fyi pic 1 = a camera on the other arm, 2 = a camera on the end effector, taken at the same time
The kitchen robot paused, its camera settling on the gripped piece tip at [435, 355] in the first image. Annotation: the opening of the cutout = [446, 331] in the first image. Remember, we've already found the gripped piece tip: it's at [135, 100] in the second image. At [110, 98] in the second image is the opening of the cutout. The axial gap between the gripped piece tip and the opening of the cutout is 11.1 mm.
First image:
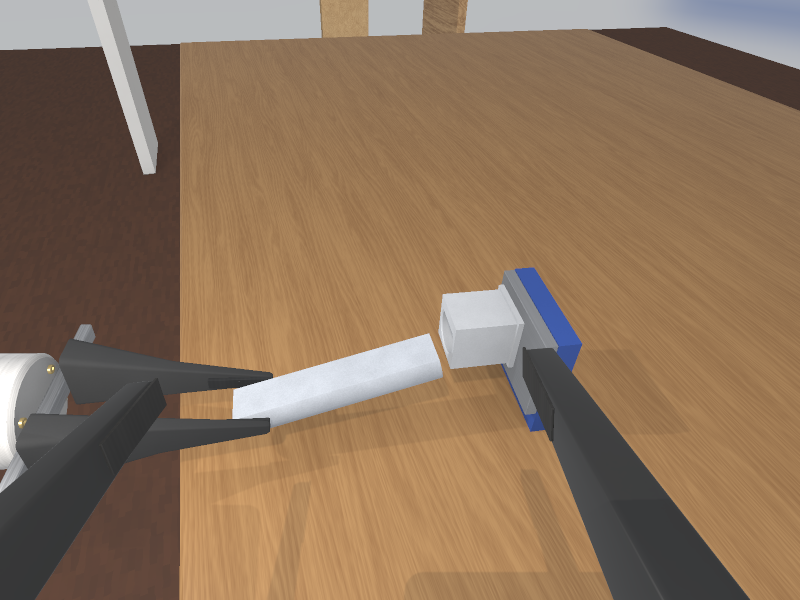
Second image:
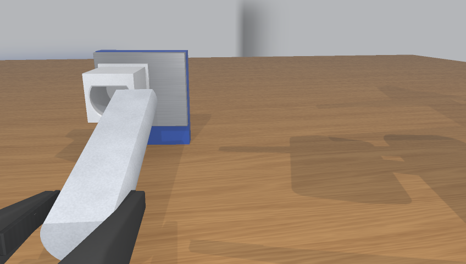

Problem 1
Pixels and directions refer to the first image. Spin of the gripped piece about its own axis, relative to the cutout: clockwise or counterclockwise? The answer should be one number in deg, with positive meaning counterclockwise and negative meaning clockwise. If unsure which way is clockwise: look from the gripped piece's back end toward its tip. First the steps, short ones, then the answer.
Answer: Across its tip, its midline runs from [429, 339] to [442, 371]
Matched to the cutout, that would run from [429, 339] to [442, 371]
So it's rolled about 0°
So: 0
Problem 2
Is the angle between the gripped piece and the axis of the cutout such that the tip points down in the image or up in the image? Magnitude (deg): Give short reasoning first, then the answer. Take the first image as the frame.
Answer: Tip at [435, 355]
50 mm back along its center line: [350, 379]
If it were straight, that would be at [347, 364]
The difference has a component of 16.4 px down in the image
At about 1.8 px/mm, that's 16.4 / 1.8 = 9.1 mm
Its back end leans asin(9.1 / 50) = 10° that way, so its tip points up in the image
So: Up, 10 deg
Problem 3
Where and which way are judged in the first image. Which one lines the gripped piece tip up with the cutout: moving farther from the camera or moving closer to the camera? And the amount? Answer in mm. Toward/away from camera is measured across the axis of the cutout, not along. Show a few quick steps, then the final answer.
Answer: The first image: tip at [435, 355], cutout at [446, 331]
The second image: tip at [135, 100], cutout at [110, 98]
Let g be the gap along the axis, d the offset away from the first image's camera, and s the offset downward in the first image
s ≈ 13.1 mm
In the first image it looks 7.4 mm out along the axis: 0.97 g + 0.24 d - 0.01 s = 7.4
In the second image it looks -11.5 mm out along the axis: 0.36 g + 0.91 d - 0.21 s = -11.5
Solving: g = 11.2 mm, d = -14.1 mm
So: Farther, 14.1 mm
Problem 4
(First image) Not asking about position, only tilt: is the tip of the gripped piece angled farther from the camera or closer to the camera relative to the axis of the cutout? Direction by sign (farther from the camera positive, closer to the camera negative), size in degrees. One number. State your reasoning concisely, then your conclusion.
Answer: If it were straight, the gripped piece would be seen about 78° from end-on
It's seen about 85° from end-on
Its back end leans 85 - 78 = 7° farther from the camera, so its tip points closer to the camera
So: -7
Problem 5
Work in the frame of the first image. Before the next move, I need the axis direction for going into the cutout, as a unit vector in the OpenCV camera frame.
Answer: [0.98, -0.08, 0.16]
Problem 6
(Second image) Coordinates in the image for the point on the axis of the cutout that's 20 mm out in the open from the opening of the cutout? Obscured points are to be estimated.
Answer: [99, 105]
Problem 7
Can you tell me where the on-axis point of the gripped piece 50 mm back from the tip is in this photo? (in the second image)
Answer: [119, 141]
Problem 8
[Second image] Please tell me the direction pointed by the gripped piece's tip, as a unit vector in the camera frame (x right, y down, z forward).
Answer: [-0.08, -0.48, 0.87]
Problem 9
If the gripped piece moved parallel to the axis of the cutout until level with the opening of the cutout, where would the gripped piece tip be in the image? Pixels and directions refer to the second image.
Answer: [139, 97]
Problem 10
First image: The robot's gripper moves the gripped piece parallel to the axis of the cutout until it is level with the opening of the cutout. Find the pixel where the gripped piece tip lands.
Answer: [454, 353]
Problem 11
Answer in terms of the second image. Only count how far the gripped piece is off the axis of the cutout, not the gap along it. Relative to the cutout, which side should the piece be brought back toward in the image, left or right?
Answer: Left
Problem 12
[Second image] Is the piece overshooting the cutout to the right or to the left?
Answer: right
